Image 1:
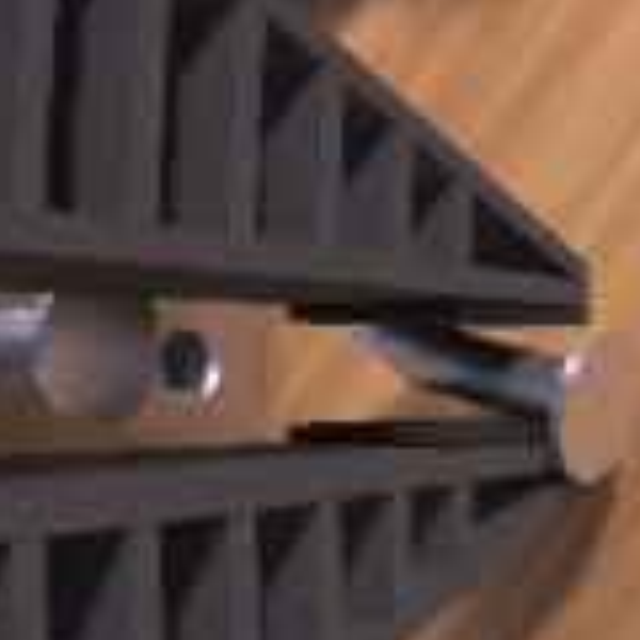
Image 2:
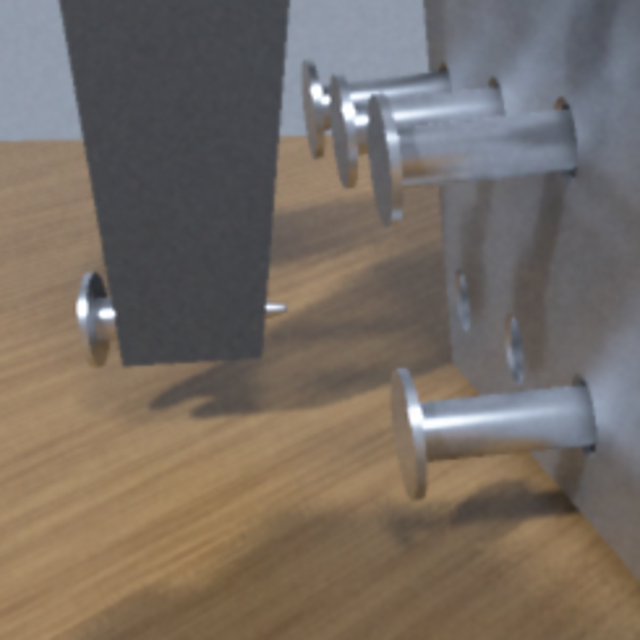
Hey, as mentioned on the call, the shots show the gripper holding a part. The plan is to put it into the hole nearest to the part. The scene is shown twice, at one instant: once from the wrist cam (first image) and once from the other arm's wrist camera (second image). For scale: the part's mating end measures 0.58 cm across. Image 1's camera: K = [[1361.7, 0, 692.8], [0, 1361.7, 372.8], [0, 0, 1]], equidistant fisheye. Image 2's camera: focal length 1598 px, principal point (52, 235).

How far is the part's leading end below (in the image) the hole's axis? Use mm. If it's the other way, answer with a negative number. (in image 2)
-1.3
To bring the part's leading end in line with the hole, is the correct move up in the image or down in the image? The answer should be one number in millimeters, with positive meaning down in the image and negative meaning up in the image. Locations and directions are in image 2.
1.3
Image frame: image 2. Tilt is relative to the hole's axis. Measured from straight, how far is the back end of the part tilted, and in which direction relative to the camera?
13°, away from the camera
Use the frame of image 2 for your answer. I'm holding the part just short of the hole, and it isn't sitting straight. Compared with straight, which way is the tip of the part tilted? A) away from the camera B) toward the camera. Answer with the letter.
B
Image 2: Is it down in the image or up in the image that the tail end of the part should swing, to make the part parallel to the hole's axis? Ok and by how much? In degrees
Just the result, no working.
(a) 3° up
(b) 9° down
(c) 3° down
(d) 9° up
c
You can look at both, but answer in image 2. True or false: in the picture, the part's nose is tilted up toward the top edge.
False
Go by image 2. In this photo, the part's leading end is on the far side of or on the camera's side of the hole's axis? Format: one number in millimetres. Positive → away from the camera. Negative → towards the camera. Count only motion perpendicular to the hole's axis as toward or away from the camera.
-2.7
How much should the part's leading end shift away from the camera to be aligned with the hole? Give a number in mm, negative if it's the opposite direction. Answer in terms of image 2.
2.7
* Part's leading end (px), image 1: (355, 335)
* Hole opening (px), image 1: (189, 363)
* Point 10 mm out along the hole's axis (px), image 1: (261, 363)
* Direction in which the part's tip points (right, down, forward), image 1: [-0.88, -0.23, 0.41]
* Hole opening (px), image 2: (462, 299)
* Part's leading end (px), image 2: (286, 309)
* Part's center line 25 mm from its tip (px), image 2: (99, 319)
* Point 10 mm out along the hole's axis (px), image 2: (385, 308)
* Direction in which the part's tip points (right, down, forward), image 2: [0.96, -0.07, -0.27]
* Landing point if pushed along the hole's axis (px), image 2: (465, 289)
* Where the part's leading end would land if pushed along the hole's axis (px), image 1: (177, 338)
